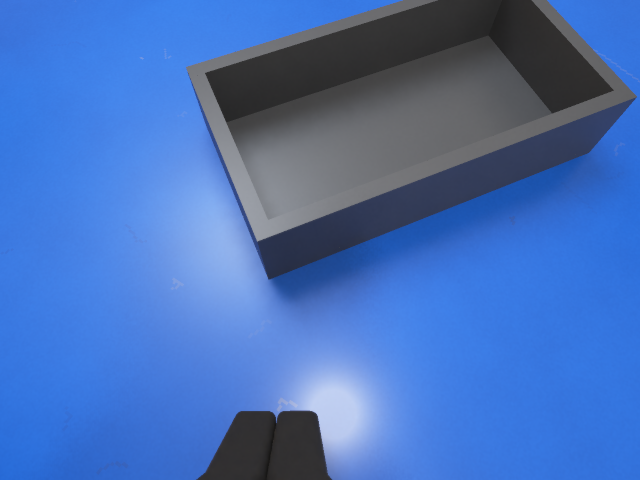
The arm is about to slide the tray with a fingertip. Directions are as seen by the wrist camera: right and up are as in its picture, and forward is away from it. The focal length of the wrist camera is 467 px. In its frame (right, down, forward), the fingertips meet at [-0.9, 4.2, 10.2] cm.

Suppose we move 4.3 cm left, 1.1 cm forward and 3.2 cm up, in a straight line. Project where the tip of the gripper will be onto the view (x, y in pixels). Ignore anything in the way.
[103, 284]

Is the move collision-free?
Yes.

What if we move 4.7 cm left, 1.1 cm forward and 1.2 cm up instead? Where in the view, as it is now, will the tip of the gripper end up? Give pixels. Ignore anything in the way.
[85, 364]
